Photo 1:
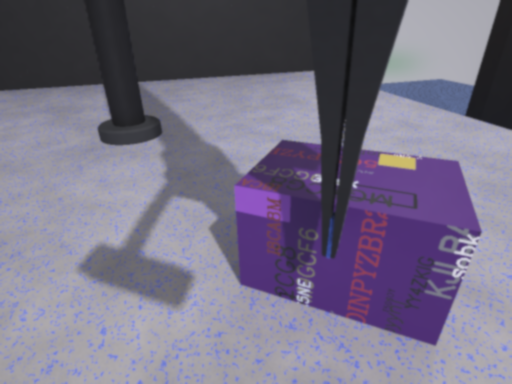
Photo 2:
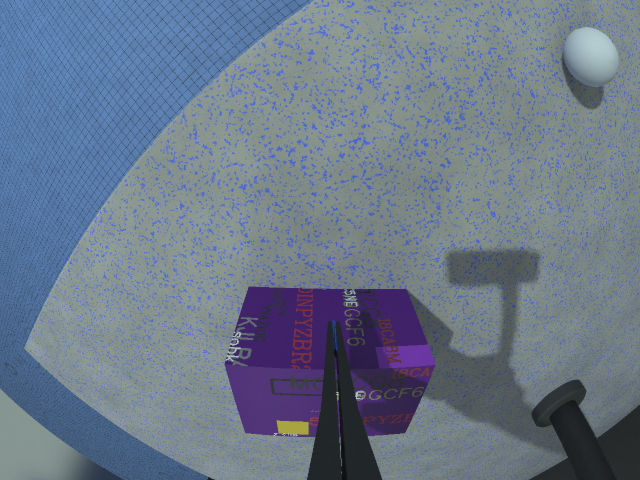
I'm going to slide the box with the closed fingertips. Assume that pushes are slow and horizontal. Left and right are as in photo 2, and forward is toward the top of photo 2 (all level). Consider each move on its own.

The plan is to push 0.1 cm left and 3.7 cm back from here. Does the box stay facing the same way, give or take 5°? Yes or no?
Yes

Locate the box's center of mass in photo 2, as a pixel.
(327, 365)

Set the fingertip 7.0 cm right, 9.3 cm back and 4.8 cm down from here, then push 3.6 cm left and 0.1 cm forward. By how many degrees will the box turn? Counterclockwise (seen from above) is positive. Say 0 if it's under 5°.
-11

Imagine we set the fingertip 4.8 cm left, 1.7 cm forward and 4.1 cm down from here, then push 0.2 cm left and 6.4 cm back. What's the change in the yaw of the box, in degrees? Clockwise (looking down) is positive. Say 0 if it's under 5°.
-24

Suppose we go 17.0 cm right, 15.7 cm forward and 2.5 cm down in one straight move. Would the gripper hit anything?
Yes.

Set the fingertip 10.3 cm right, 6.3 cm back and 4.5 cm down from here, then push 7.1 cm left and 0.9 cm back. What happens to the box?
It slides, and turns clockwise by about 5° (seen from above).

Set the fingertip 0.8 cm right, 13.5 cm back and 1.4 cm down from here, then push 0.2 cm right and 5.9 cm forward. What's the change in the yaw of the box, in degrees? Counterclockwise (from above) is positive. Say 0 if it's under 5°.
6

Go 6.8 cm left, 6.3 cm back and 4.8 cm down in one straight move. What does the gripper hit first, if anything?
The box

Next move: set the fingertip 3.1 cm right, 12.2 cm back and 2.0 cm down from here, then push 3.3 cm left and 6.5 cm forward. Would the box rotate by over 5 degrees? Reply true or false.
false

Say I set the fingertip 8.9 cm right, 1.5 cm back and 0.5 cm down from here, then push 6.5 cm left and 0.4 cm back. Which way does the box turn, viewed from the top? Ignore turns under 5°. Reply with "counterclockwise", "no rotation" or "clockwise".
counterclockwise

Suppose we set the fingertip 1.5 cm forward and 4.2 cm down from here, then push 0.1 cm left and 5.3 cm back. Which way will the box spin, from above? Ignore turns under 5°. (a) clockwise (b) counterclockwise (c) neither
c

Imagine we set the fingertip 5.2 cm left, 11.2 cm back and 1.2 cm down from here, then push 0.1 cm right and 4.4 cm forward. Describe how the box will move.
It slides, and turns clockwise by about 20° (seen from above).
